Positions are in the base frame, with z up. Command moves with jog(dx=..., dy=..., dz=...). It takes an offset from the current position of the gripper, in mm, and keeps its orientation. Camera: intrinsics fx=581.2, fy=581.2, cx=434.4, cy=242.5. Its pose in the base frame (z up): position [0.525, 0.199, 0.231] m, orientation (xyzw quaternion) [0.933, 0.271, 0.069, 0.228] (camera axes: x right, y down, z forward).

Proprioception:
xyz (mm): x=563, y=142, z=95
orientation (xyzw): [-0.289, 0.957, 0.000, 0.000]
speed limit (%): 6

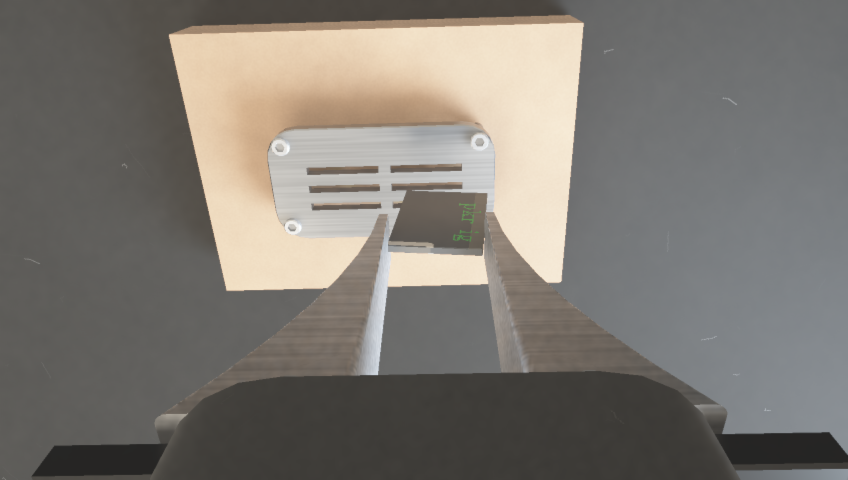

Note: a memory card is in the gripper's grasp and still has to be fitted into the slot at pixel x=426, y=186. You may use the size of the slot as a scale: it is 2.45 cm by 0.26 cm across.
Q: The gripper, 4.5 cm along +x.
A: jog(dx=45, dy=0, dz=0)
